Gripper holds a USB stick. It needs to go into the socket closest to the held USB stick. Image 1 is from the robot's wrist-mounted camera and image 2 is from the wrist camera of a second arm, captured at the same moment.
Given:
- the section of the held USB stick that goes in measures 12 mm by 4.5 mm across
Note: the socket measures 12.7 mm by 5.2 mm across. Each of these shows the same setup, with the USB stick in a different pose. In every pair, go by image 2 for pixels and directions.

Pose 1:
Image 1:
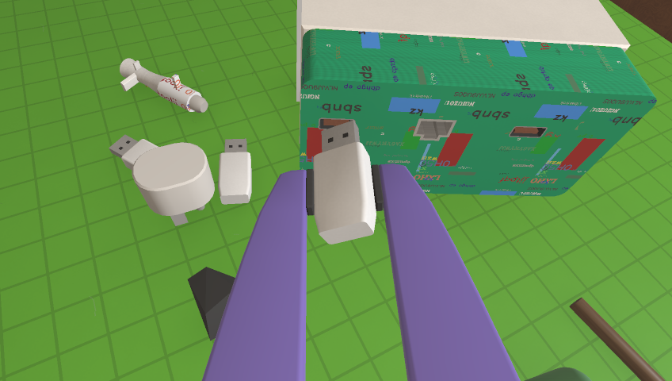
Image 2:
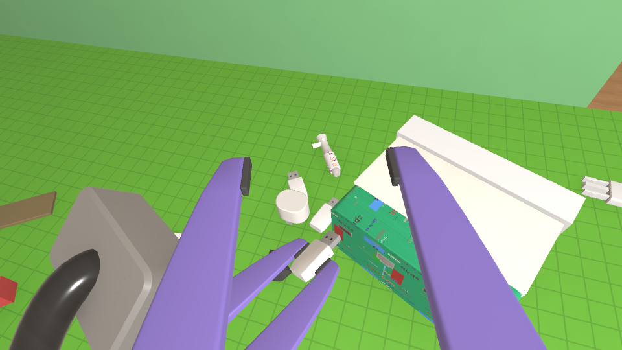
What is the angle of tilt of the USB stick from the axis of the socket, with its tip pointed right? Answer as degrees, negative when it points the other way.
0

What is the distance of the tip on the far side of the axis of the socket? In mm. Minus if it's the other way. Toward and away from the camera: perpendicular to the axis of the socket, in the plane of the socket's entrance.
-8.6

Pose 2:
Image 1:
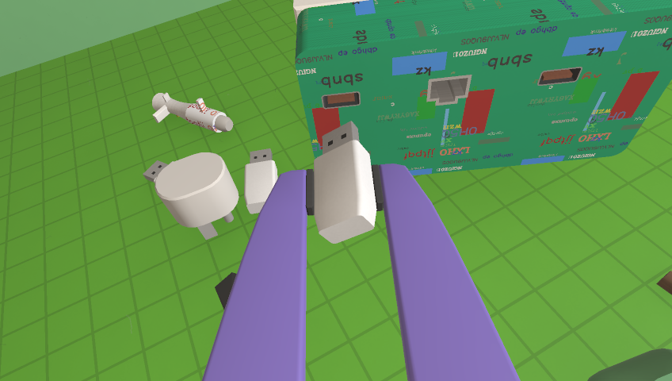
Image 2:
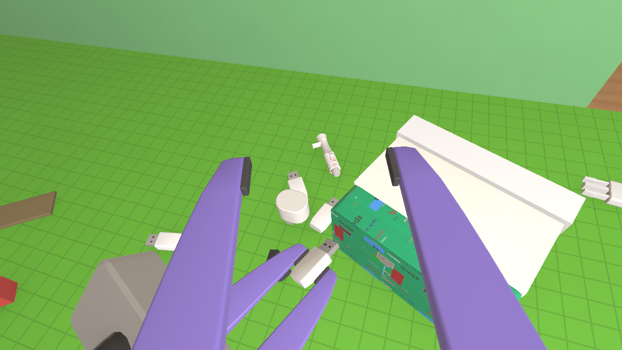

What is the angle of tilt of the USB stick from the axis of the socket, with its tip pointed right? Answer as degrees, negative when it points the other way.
0

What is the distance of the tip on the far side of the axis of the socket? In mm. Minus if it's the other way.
4.3

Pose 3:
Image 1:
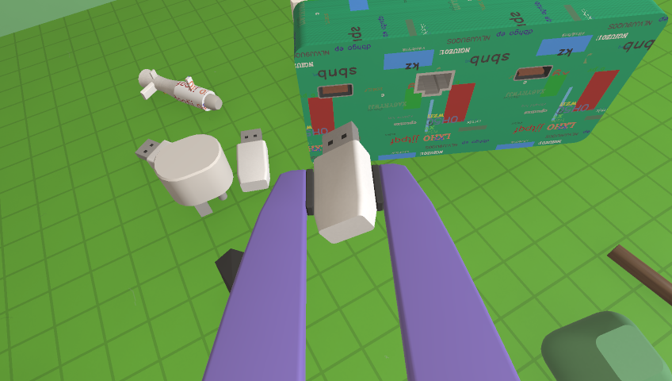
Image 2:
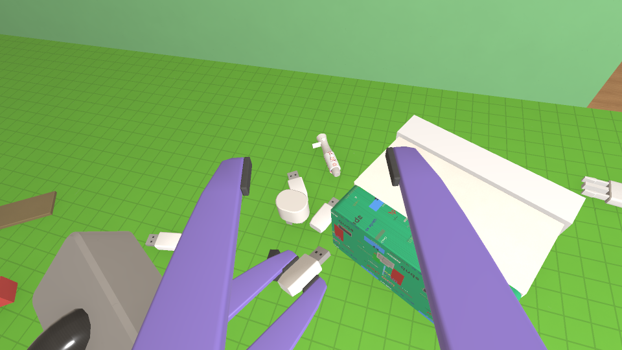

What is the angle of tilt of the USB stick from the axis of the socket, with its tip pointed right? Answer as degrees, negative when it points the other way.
3

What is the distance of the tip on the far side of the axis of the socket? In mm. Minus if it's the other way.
-2.0

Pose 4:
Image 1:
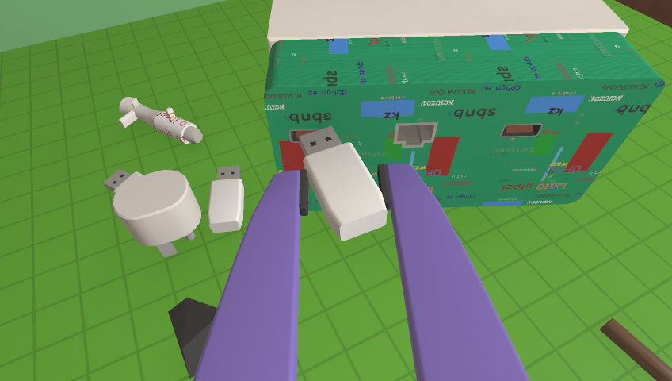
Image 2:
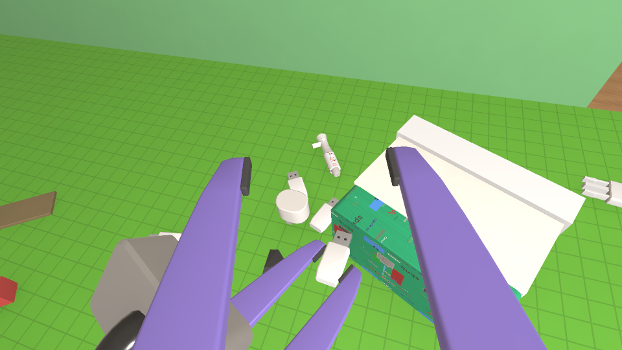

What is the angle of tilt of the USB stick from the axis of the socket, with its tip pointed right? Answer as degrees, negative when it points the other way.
-19

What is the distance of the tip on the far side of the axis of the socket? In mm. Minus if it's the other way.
-3.7

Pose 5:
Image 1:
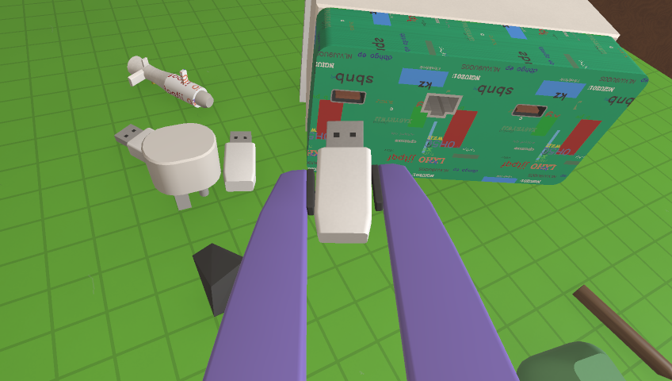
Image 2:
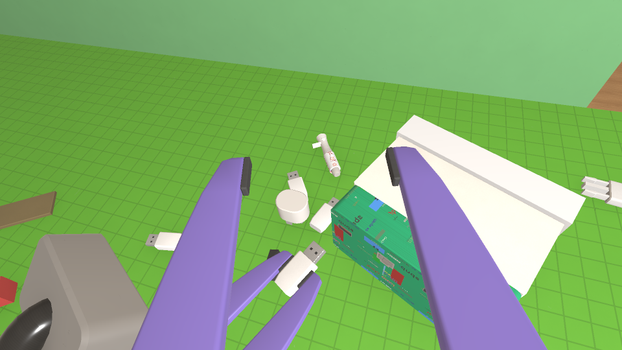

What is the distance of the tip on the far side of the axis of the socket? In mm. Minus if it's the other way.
-5.4
